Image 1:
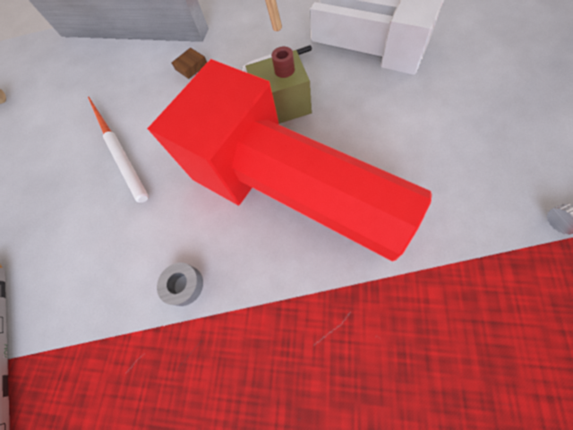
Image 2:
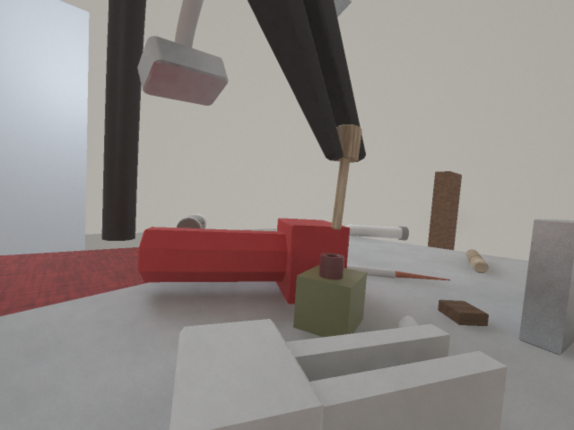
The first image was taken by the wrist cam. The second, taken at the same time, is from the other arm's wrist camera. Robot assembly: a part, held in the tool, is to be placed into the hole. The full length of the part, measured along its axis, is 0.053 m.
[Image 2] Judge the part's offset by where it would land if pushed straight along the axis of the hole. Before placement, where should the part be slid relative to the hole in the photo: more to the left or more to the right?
It should be slid more to the left.
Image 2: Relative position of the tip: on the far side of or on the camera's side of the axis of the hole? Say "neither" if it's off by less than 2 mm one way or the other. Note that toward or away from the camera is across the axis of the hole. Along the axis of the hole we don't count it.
neither
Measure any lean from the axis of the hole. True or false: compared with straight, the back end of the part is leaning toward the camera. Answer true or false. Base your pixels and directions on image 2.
false
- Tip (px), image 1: (277, 29)
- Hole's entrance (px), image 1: (282, 53)
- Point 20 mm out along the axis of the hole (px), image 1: (276, 18)
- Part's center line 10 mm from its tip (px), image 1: (272, 9)
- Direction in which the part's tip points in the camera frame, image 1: [0.20, 0.38, 0.90]
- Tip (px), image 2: (336, 229)
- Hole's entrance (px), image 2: (332, 255)
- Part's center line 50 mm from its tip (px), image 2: (348, 134)
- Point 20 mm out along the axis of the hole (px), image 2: (335, 217)
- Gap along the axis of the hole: 14 mm
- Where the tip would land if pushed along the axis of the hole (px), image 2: (334, 255)
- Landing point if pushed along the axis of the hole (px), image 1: (281, 52)
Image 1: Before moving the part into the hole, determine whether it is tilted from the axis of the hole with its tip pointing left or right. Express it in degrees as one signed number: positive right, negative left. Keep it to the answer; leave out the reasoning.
+5
